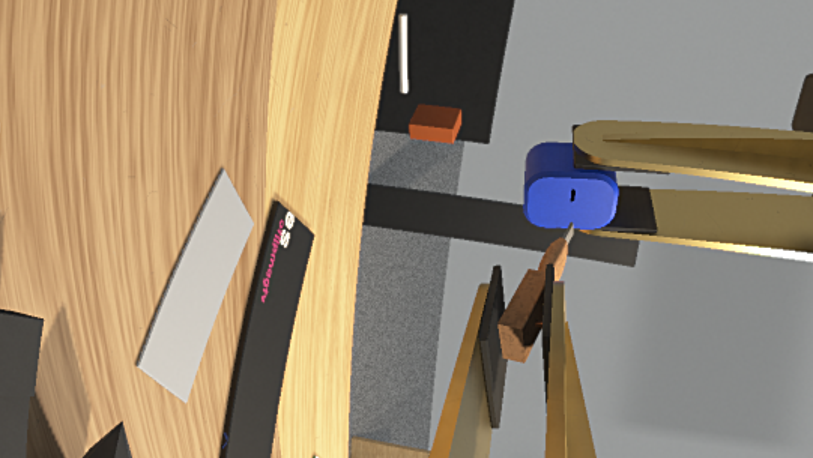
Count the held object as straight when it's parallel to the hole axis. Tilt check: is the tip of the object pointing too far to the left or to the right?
right

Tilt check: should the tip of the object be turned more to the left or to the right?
left

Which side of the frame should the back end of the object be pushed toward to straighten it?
Right

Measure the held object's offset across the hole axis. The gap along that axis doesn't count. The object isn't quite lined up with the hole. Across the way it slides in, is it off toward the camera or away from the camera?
toward

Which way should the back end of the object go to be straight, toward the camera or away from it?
Away from the camera, by 4°.

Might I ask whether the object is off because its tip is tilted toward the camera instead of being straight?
No
